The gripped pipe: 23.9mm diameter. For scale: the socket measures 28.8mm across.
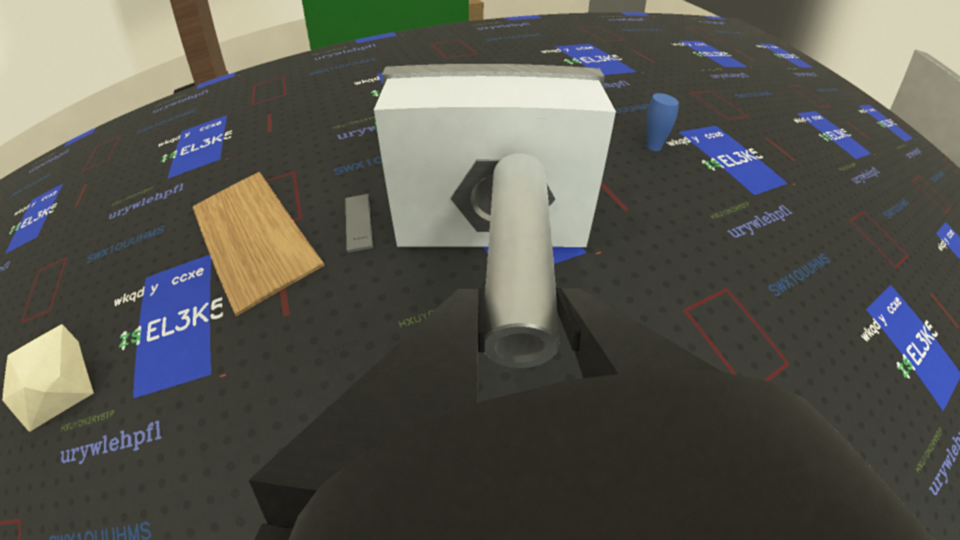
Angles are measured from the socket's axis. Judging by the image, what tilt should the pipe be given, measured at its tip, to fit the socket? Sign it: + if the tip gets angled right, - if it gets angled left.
-3.2°
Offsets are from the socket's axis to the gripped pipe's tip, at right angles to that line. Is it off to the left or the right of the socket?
right
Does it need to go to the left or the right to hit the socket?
left
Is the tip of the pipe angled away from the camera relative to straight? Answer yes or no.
yes
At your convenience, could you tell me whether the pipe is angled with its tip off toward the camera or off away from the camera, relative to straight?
Away
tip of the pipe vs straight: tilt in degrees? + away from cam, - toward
+3.0°
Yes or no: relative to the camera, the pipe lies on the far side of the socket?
No
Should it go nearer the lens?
No
